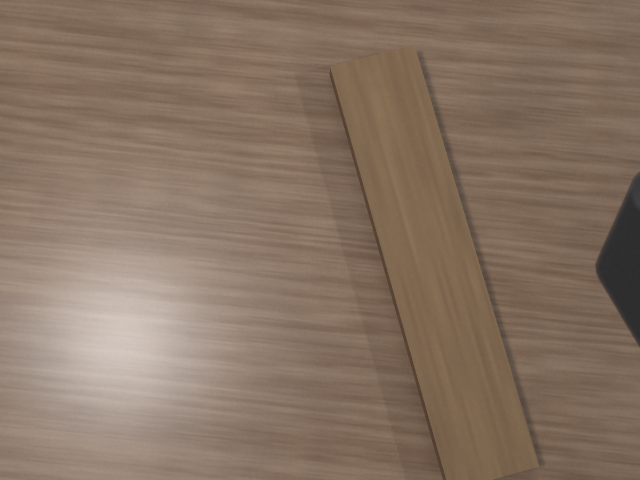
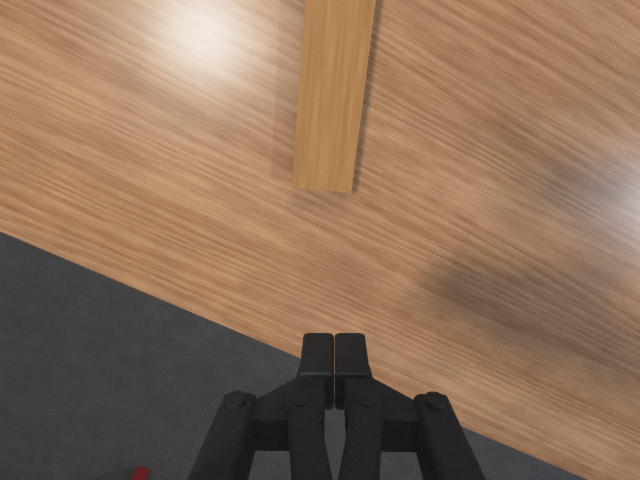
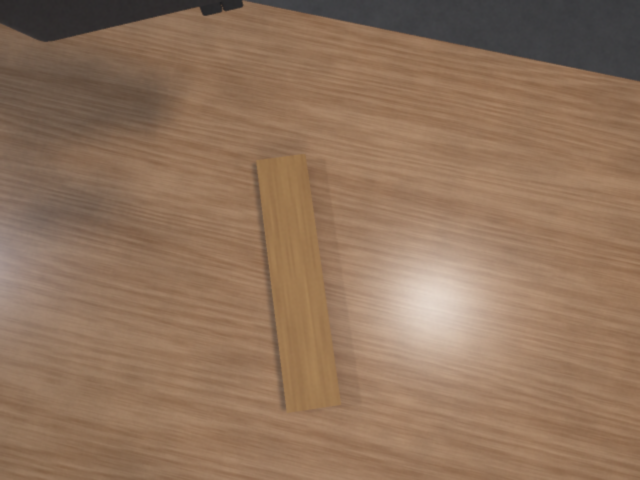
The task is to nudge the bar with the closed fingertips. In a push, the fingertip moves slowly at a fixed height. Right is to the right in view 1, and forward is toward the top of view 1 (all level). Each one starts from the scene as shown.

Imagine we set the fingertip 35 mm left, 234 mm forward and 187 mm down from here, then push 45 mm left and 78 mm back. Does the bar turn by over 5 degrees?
Yes

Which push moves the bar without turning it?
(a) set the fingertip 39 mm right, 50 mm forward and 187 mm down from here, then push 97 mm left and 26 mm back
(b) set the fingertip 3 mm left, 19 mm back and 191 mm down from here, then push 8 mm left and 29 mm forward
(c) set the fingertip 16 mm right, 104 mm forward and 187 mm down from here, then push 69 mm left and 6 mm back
(b)

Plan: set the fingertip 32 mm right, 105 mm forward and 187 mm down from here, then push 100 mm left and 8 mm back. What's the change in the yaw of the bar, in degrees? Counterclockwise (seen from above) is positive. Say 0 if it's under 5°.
-19

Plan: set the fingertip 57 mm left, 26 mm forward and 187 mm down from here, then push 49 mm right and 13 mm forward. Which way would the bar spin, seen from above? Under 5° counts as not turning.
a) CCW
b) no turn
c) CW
a

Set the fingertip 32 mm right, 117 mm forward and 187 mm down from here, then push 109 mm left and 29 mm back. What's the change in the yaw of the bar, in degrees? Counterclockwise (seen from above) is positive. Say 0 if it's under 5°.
-22

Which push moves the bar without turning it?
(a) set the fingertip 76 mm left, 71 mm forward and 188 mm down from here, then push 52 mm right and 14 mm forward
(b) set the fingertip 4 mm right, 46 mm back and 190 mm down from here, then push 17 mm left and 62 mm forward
(b)
